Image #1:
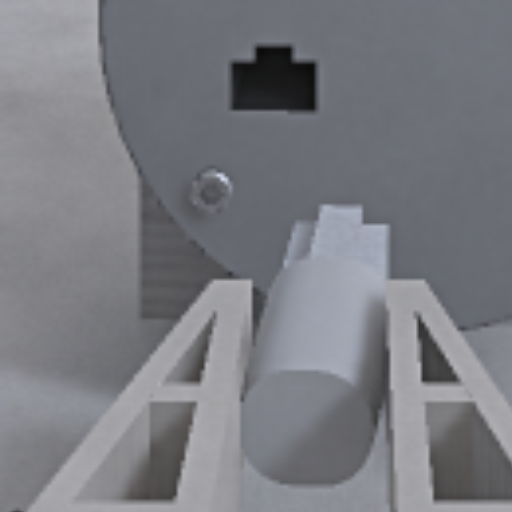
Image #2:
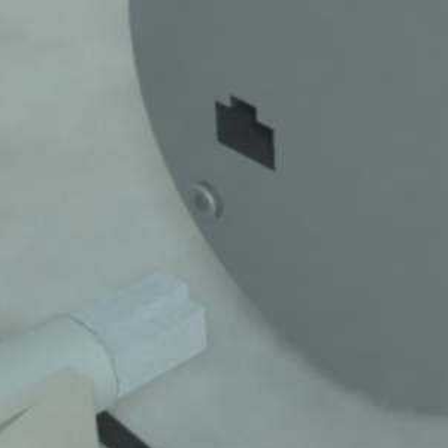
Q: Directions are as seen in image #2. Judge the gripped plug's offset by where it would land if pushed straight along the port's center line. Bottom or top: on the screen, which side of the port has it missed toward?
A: bottom
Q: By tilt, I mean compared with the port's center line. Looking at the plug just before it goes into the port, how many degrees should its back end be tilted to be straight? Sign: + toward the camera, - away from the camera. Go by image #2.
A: +2°
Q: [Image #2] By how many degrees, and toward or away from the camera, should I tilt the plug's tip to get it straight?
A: 2 degrees, away from the camera.
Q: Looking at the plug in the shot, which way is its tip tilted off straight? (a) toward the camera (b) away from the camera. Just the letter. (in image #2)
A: a
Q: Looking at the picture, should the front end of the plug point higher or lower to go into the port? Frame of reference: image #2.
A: higher
